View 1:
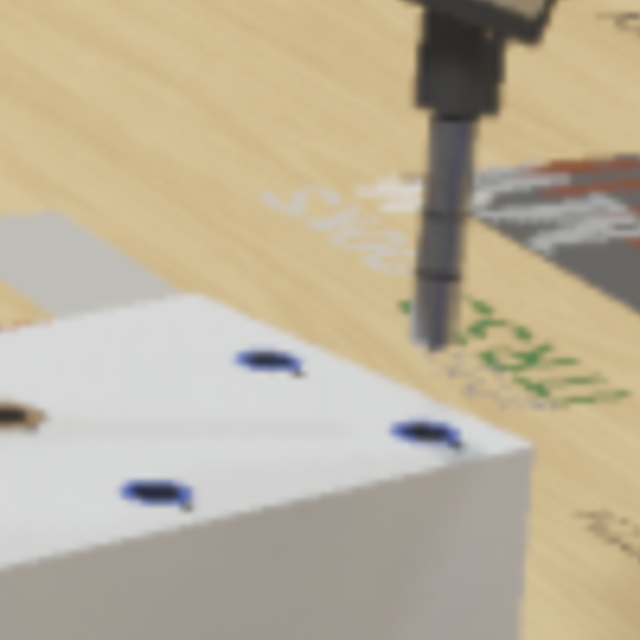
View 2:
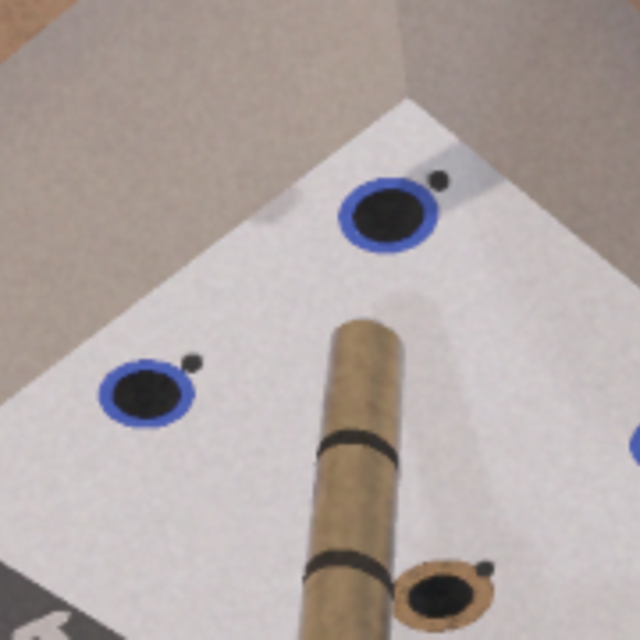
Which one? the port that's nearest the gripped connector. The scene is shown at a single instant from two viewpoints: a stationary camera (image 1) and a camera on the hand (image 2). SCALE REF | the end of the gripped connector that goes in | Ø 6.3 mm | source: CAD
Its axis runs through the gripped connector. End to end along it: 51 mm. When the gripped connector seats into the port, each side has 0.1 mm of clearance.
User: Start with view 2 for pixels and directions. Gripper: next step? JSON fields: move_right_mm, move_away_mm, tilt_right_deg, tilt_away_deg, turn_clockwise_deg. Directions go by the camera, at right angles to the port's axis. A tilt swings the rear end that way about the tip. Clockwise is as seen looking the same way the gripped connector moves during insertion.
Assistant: {"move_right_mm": 2.7, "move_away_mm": 0.2, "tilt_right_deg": 9, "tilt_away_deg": 2, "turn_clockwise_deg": 0}
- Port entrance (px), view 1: (425, 432)
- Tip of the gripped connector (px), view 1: (431, 347)
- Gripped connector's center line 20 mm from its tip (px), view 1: (447, 190)
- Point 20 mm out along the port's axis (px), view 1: (435, 280)
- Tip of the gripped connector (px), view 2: (368, 337)
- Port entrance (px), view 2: (388, 215)
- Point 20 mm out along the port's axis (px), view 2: (414, 472)
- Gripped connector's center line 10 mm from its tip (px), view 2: (357, 475)
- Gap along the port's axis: 10.3 mm
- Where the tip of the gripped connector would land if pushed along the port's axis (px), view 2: (359, 217)
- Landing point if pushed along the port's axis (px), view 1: (426, 425)
